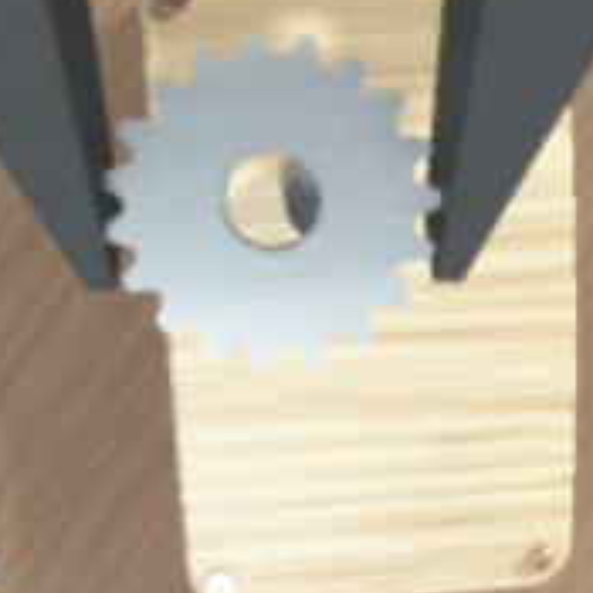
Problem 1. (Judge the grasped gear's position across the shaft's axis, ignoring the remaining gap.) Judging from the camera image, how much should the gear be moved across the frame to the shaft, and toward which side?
6.7 mm toward the right

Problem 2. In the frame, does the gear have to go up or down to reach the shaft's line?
It has to go down in the frame.
